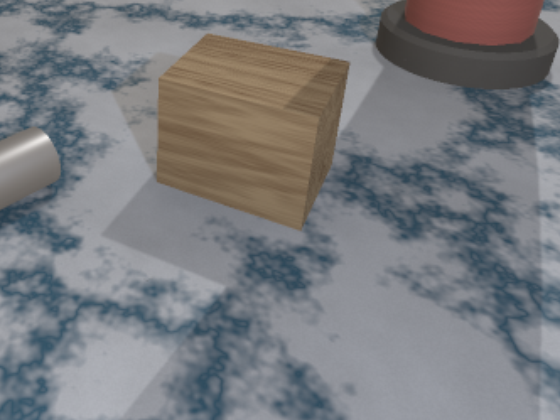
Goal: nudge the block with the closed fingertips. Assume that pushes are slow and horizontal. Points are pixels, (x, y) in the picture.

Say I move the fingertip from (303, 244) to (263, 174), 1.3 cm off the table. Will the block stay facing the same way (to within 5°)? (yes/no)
no
